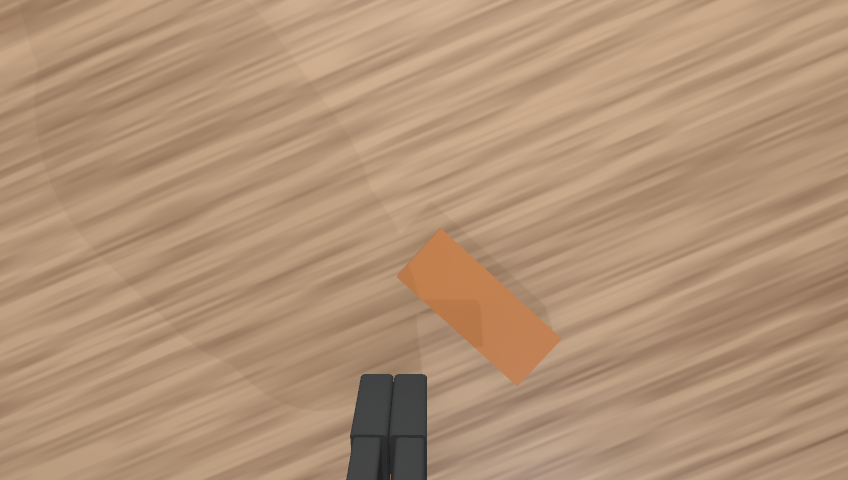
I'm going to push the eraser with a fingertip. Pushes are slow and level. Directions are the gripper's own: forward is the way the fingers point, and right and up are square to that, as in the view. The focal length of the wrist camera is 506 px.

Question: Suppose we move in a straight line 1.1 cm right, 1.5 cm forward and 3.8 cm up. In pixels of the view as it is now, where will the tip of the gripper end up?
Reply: [428, 269]

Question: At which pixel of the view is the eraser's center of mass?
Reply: [477, 304]

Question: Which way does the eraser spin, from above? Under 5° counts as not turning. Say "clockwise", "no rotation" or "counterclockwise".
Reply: clockwise
